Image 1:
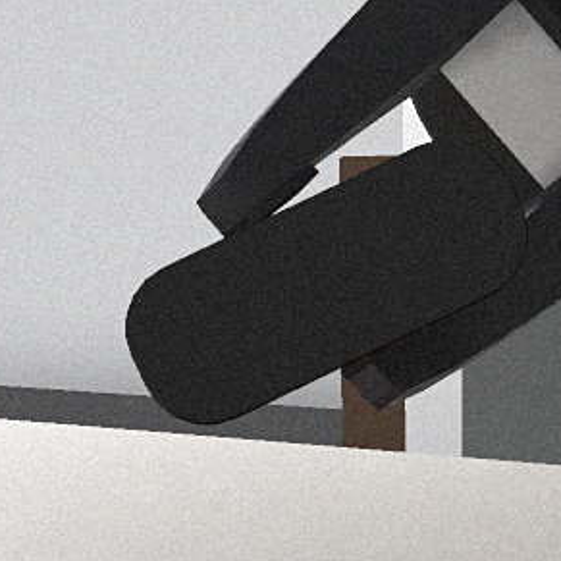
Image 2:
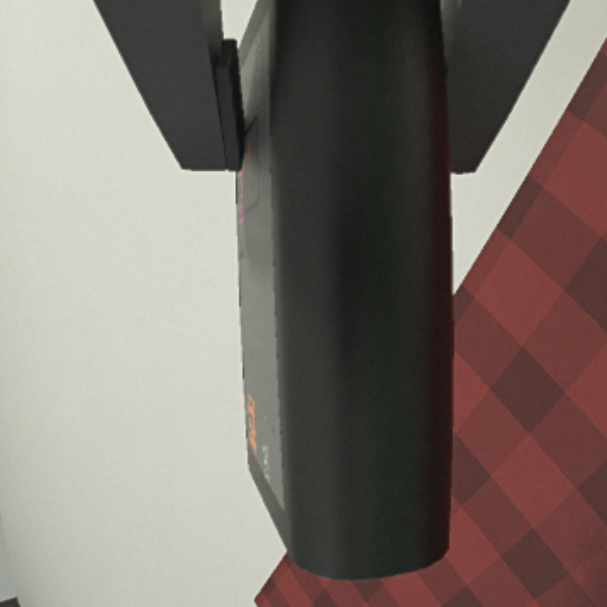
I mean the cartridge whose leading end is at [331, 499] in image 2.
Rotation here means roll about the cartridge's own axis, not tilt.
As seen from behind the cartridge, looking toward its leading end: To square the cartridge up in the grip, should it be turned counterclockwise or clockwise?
Clockwise
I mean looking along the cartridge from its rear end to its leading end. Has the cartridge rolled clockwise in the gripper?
No
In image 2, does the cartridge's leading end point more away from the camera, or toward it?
Away
